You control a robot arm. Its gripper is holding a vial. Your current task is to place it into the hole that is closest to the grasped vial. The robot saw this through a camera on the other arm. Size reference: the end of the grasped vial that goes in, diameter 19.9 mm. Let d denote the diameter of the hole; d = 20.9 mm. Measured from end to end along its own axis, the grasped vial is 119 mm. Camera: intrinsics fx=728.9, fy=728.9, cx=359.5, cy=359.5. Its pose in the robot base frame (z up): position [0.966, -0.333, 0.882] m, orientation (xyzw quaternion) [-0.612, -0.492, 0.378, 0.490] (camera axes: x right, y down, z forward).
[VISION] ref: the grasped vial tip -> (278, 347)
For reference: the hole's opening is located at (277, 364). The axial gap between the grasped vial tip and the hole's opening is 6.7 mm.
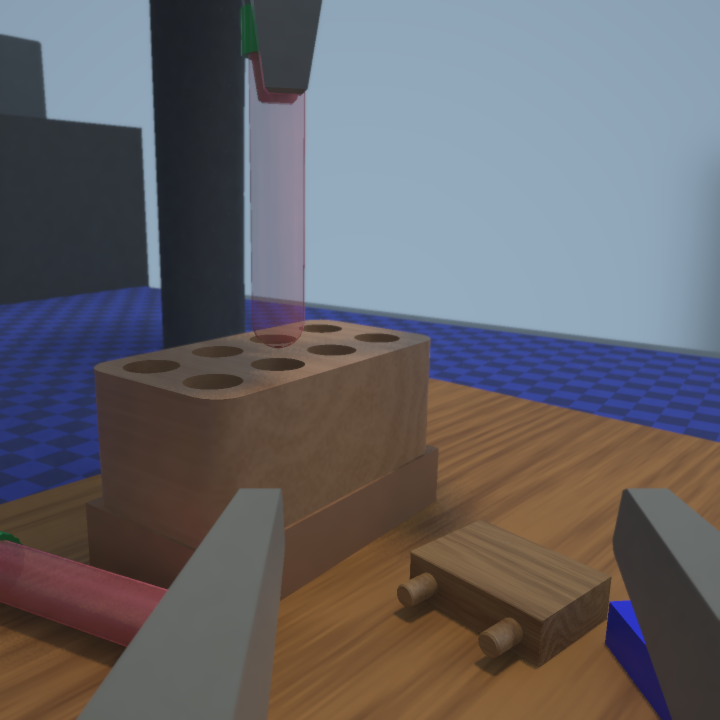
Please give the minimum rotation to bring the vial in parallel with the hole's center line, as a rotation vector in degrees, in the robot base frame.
[0, 0, 0]
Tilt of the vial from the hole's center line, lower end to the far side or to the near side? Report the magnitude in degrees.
0°
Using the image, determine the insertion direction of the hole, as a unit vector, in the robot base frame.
[0.00, 0.00, -1.00]
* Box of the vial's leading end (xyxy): [273, 346, 283, 348]
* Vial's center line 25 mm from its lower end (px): (278, 281)
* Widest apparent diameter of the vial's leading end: 10 px
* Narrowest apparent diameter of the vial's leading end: 2 px
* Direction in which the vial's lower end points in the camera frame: [-0.02, 0.97, 0.23]
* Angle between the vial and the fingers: 0°
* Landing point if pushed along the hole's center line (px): (278, 364)
